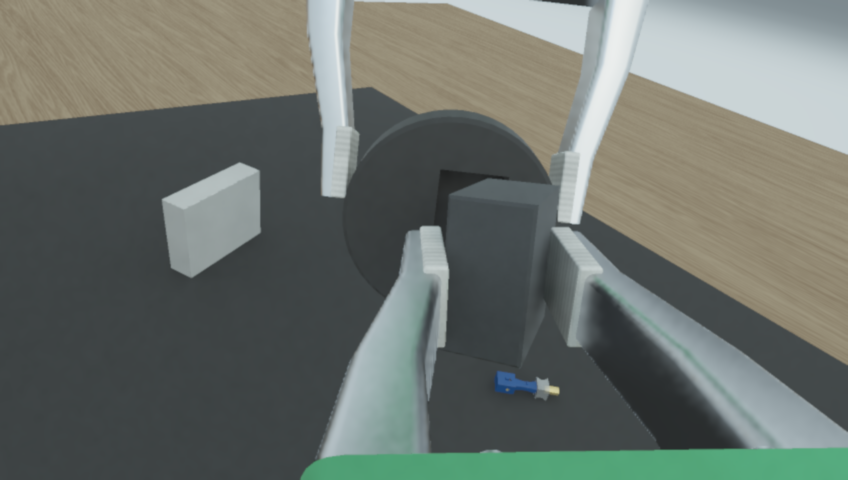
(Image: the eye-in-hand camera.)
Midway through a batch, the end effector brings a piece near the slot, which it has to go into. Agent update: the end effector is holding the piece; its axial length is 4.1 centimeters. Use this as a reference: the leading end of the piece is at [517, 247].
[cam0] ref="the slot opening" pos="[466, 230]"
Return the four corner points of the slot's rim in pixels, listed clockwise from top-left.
[440, 169], [509, 177], [490, 286], [427, 279]
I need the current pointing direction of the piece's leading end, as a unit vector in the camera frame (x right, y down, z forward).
[0.37, -0.21, 0.90]
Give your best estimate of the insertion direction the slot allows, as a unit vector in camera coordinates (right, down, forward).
[0.04, -0.39, 0.92]
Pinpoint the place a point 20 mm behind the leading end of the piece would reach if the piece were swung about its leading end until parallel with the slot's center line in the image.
[526, 274]
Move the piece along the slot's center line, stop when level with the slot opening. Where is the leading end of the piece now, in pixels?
[506, 215]
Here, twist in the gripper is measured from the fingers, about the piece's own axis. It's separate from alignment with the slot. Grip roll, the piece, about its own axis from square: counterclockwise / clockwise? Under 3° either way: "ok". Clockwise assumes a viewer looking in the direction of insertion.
ok
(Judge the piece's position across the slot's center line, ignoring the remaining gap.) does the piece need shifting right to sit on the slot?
no
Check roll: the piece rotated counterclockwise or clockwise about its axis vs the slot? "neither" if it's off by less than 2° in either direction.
Counterclockwise
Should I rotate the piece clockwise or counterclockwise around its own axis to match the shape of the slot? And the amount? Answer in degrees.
5° clockwise
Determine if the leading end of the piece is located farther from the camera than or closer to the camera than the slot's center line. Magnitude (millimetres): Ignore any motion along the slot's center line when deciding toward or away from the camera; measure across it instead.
2.6 mm closer
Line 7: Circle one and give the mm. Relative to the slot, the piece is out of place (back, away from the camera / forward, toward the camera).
Forward, toward the camera, 2.6 mm
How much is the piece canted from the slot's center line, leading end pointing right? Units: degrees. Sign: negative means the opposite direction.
17
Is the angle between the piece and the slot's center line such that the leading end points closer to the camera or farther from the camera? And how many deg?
14° farther
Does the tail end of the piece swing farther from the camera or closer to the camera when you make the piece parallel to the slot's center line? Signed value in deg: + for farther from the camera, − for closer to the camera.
14
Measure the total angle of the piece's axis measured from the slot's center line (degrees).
22
